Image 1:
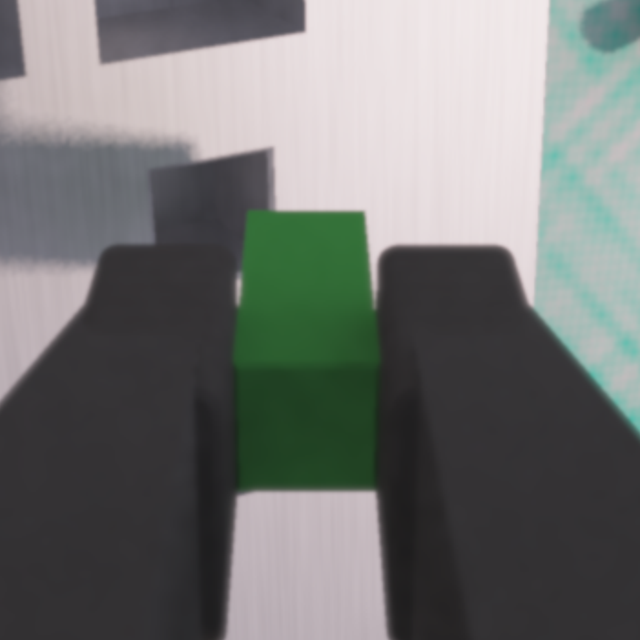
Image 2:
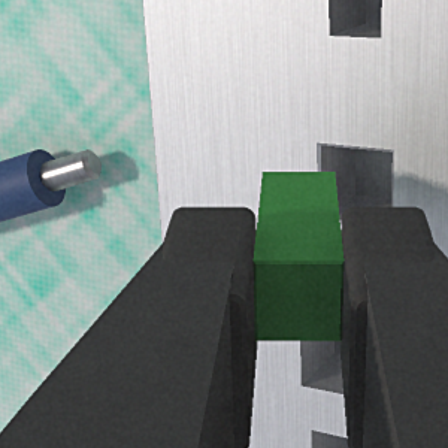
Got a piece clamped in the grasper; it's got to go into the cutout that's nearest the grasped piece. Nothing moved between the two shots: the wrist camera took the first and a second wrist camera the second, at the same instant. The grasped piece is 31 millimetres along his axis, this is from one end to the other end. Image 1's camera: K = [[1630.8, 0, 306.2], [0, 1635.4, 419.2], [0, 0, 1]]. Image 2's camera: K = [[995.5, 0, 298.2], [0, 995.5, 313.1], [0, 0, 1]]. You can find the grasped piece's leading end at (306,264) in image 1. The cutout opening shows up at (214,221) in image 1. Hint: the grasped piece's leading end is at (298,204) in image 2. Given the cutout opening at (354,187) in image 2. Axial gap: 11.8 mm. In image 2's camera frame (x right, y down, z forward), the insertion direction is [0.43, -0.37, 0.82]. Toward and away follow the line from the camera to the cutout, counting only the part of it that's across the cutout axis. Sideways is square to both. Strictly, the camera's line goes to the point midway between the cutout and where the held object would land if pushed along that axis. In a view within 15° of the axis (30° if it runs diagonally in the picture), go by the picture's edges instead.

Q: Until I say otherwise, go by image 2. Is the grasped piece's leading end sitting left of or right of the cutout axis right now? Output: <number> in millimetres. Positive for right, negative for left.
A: -3

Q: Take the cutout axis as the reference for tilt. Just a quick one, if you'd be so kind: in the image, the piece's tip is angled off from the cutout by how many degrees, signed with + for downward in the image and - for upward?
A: -2°

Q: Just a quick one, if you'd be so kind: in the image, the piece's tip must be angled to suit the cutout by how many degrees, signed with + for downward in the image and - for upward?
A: +2°

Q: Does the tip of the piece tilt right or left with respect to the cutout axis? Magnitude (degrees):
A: Left, 26°

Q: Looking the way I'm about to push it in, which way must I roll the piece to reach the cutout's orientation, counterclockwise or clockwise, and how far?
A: Counterclockwise, 2°.

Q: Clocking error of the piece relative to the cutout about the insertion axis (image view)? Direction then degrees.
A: CW 2 deg
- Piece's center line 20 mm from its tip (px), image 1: (306,362)
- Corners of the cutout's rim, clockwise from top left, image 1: (152,173), (269,151), (273,267), (160,291)
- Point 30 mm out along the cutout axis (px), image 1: (369,356)
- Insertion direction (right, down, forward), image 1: [-0.43, -0.43, 0.79]
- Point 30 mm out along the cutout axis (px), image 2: (259,252)
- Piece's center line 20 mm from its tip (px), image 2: (298,262)
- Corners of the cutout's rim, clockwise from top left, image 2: (319,146), (391,152), (390,227), (320,219)
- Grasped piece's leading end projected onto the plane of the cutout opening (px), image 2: (333,182)
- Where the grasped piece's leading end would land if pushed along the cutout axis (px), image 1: (250,217)

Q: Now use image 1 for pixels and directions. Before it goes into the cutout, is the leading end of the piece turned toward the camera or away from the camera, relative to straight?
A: away

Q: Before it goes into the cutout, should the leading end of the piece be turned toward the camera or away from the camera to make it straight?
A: toward
